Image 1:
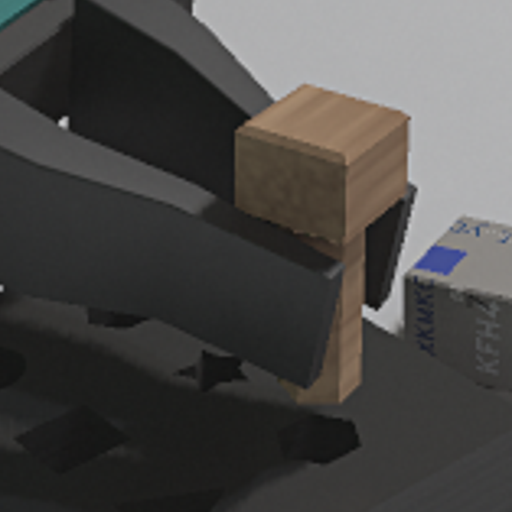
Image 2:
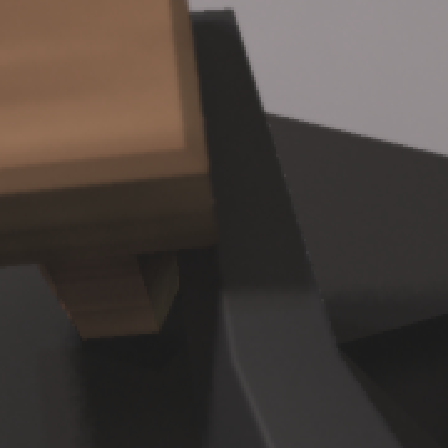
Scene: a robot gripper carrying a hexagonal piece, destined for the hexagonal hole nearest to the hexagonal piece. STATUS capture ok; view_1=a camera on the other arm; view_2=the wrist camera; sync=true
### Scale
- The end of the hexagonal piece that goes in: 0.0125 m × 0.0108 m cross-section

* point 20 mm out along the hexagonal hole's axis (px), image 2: (123, 234)
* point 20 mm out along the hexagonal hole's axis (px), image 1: (310, 330)
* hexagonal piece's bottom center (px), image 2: (116, 268)
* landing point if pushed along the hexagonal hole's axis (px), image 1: (322, 434)
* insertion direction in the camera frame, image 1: [0.02, 0.78, 0.62]

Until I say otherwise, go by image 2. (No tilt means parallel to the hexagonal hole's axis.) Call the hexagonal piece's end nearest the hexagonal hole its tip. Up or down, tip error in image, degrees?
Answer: Down 3.8°
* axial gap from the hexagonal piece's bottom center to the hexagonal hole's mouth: 9.7 mm
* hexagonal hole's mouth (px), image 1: (318, 438)
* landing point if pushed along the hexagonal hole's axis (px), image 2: (123, 292)

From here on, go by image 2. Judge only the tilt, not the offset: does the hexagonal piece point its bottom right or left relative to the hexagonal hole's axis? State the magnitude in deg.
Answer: 2.1° right

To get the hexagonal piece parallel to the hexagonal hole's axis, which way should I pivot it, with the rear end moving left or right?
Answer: right

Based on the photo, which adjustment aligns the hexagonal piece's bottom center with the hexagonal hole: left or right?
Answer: right

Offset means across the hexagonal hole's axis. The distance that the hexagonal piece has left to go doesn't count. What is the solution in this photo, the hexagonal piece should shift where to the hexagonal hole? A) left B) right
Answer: B

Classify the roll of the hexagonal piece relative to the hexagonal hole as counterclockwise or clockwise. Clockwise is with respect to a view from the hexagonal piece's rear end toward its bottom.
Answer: counterclockwise

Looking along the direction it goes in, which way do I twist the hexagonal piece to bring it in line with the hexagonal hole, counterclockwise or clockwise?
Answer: Twist it 19.7° clockwise.
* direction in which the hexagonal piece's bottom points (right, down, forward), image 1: [-0.06, 0.78, 0.62]
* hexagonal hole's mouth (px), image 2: (138, 290)
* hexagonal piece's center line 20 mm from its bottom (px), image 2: (85, 183)
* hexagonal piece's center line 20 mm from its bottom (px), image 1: (320, 269)
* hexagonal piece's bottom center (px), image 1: (318, 383)

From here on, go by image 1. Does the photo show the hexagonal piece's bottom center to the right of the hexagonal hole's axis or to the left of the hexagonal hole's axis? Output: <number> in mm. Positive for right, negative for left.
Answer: +0.7
